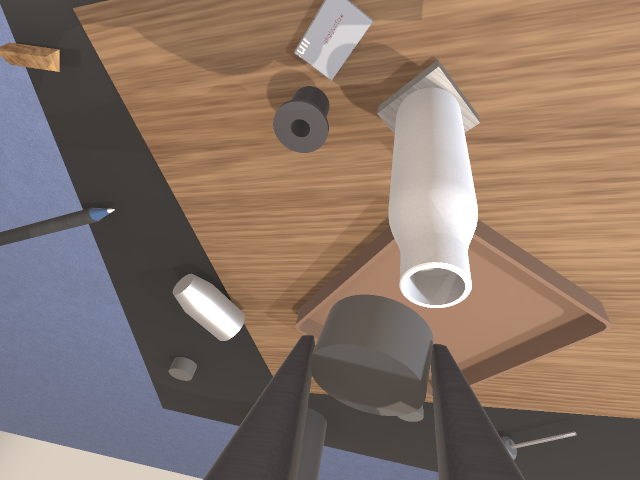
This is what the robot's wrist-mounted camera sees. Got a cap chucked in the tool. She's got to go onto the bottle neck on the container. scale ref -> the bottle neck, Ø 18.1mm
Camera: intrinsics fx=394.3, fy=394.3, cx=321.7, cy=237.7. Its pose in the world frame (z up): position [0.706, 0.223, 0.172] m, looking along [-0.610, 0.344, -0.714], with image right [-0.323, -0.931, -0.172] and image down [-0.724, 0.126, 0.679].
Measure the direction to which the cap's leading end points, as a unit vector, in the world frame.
[-0.10, -0.13, -0.99]
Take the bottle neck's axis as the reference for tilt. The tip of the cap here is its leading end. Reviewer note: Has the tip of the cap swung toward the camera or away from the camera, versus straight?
The tip has swung 4° away from the camera.
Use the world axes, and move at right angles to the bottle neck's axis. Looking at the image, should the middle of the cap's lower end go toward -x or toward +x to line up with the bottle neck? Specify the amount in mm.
-x, 9.8 mm
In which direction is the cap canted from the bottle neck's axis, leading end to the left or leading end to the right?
right
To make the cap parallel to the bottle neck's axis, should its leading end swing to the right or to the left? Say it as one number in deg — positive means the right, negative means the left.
-8
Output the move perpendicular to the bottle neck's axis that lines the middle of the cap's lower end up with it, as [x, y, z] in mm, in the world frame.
[-9.8, -11.1, 0.0]
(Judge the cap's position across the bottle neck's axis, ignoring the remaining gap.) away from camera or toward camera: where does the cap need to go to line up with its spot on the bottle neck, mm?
away from camera, 7.4 mm
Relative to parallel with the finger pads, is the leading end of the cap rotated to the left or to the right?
right
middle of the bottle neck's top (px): [434, 287]
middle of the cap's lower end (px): [378, 331]
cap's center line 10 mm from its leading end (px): [368, 370]
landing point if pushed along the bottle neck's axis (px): [384, 266]
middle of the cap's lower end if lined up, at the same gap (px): [437, 354]
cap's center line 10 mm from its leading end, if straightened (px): [375, 373]
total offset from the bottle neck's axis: 14.8 mm
